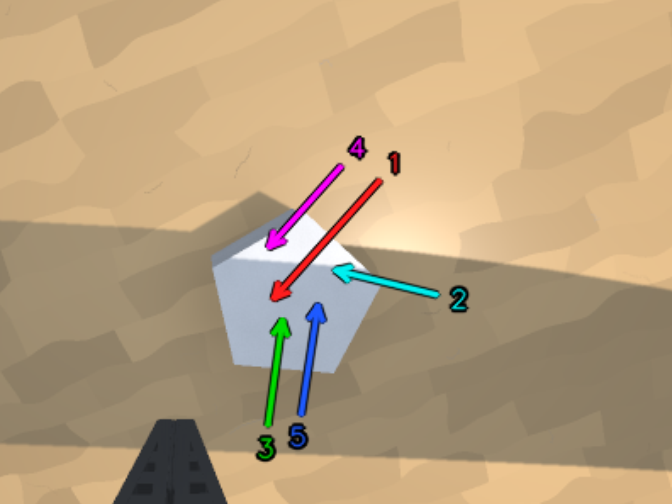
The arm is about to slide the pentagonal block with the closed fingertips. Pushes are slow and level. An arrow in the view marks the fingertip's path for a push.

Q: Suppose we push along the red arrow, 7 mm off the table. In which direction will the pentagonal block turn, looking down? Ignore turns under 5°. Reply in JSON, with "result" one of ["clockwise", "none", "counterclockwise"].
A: {"result": "none"}
